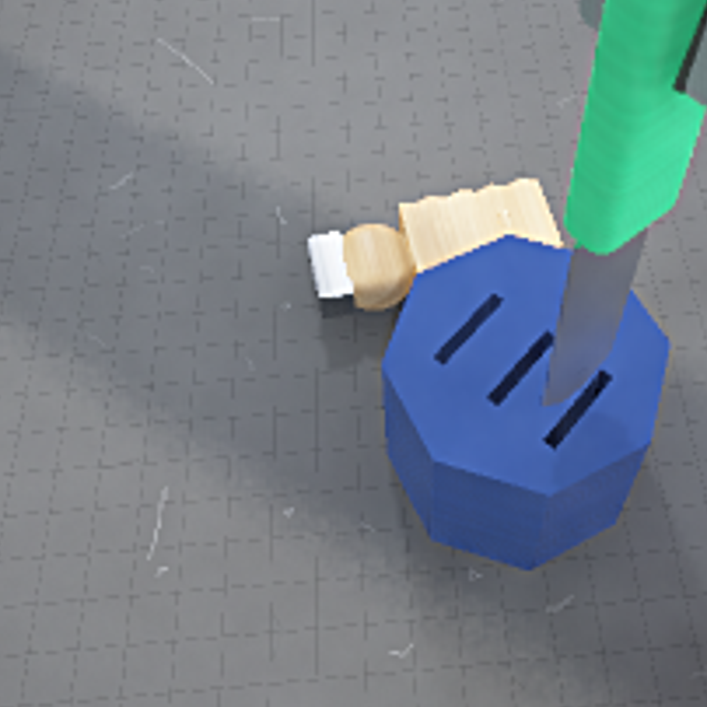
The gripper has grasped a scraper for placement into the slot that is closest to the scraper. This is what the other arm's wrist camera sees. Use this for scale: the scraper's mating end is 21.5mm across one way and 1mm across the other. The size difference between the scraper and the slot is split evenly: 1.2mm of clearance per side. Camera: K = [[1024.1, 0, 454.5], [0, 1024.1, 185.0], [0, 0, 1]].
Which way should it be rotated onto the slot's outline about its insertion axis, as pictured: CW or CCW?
CCW
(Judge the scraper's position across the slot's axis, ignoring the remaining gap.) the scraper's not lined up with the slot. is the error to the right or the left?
to the left
